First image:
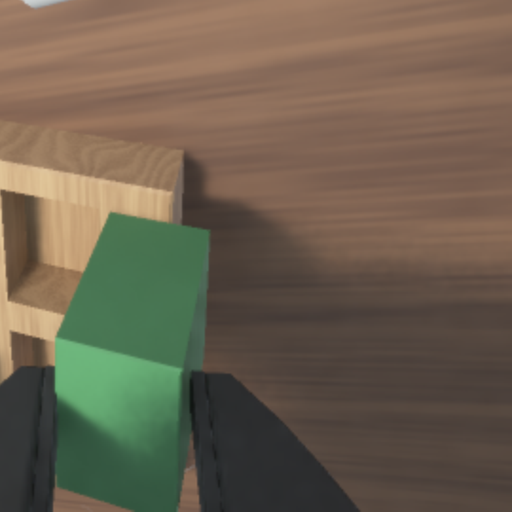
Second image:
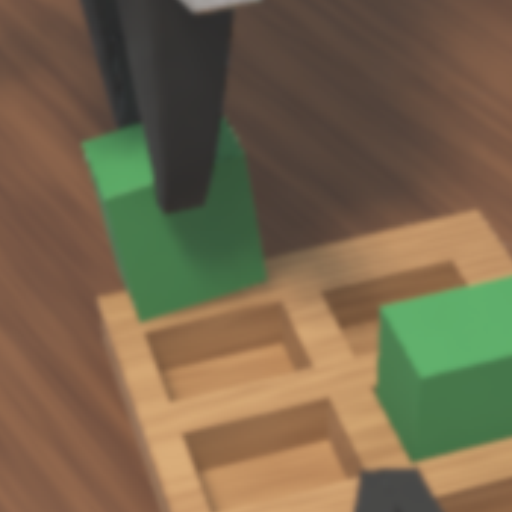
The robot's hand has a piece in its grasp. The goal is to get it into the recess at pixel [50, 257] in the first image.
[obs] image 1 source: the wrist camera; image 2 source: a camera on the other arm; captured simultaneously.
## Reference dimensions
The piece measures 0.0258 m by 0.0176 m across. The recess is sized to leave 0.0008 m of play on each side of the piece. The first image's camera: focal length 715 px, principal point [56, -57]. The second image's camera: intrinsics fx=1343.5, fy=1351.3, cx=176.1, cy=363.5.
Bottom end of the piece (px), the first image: [157, 283]
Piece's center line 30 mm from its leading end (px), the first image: [117, 424]
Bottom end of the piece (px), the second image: [191, 274]
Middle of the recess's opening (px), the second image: [227, 349]
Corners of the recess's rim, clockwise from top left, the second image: [143, 332], [281, 300], [314, 367], [169, 402]
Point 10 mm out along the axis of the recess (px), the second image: [225, 309]
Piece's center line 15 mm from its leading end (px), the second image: [177, 216]
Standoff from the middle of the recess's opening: 1.6 mm
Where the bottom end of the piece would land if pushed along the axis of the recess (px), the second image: [191, 280]
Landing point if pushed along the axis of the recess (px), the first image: [158, 276]
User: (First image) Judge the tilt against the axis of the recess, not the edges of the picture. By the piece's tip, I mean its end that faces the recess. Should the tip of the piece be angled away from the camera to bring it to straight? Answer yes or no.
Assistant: no
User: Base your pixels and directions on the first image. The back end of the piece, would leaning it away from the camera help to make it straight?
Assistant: Yes
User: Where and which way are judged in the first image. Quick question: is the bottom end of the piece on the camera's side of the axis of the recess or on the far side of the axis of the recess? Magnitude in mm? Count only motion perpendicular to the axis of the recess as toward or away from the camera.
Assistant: Camera's side, 6.4 mm
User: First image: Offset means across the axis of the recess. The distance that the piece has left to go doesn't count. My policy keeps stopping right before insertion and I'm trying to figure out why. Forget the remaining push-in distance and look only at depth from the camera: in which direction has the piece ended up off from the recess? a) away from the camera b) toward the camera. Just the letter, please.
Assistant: b
